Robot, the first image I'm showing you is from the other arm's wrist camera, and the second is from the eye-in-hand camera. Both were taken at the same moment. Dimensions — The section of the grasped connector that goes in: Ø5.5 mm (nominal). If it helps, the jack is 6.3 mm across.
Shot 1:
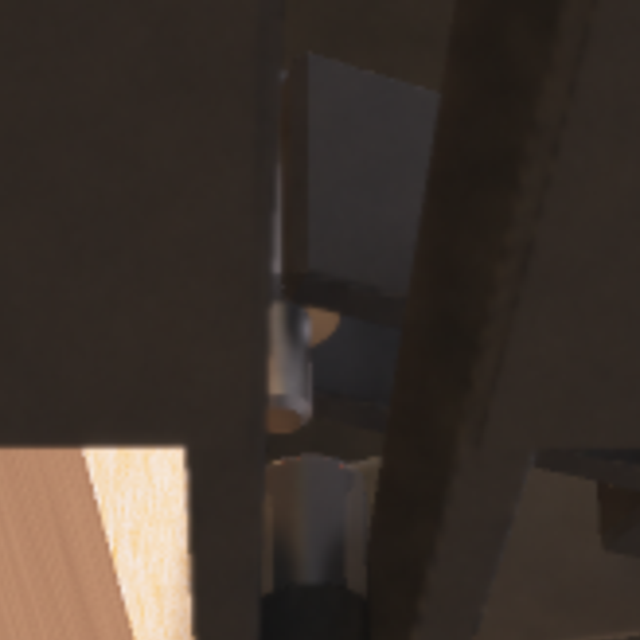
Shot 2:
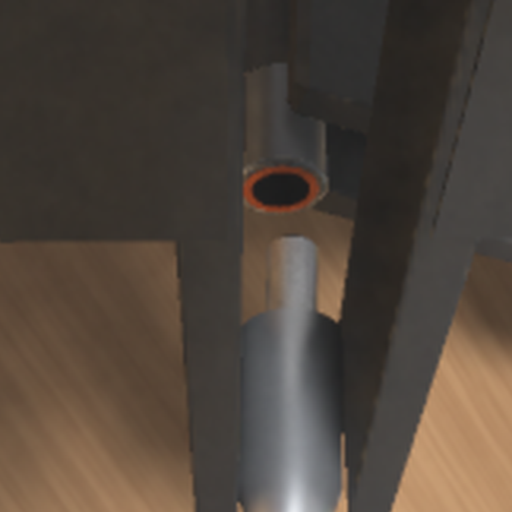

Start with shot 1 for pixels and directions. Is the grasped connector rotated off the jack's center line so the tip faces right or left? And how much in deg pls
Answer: 0°
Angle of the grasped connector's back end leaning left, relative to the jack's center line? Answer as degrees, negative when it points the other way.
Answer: 0
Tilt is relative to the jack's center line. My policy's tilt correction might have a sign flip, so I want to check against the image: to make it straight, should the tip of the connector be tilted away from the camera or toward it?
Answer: The tip should be tilted away from the camera.
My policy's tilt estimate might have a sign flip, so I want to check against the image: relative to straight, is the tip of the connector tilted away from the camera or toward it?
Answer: The tip is tilted toward the camera.
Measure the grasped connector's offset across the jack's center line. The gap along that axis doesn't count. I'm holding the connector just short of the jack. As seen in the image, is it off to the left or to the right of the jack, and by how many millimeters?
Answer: To the left, 2.3 mm
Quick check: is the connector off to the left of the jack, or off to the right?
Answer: It's off to the left.
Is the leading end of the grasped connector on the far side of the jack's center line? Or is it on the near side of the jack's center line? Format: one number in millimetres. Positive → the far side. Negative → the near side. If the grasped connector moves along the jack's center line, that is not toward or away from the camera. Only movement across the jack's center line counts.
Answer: -2.3
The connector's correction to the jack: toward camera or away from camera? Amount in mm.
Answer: Away from camera, 2.3 mm.
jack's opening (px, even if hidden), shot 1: (308, 483)
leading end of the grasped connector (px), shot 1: (280, 420)
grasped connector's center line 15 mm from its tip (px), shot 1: (278, 277)
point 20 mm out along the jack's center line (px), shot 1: (304, 286)
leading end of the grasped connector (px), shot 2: (292, 244)
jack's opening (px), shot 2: (280, 189)
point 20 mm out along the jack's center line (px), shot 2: (286, 358)
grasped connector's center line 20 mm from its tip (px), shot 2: (290, 413)
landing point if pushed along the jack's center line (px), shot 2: (291, 206)
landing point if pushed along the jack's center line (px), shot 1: (281, 469)
